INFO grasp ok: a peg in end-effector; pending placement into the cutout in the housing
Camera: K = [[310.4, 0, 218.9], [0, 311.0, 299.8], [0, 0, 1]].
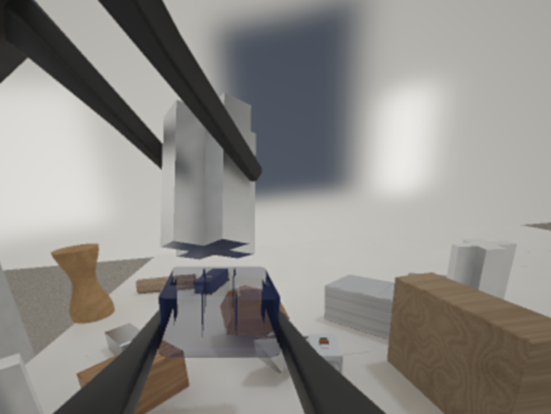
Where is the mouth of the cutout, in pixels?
(219, 279)

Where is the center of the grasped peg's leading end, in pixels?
(209, 250)

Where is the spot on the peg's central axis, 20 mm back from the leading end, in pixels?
(210, 201)

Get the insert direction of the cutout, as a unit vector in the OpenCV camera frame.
[0.00, 0.93, 0.36]

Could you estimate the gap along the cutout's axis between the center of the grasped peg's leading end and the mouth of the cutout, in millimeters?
12.8

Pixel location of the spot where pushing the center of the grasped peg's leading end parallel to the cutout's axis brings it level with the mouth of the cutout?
(209, 281)

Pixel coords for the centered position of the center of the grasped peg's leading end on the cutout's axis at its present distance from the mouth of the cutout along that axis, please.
(219, 249)

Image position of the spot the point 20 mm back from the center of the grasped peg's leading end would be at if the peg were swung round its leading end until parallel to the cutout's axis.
(208, 197)

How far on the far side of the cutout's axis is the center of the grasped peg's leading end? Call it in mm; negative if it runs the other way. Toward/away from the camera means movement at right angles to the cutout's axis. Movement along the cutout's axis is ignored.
-2.4

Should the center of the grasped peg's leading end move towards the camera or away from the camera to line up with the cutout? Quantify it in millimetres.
2.4 mm away

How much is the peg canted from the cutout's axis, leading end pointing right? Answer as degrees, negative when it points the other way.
-1

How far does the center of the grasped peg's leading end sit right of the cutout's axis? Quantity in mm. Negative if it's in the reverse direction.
-4.0

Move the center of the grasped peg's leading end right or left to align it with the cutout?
right

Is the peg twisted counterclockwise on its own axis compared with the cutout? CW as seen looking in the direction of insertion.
yes

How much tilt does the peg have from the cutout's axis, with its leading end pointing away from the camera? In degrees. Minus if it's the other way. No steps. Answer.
-25
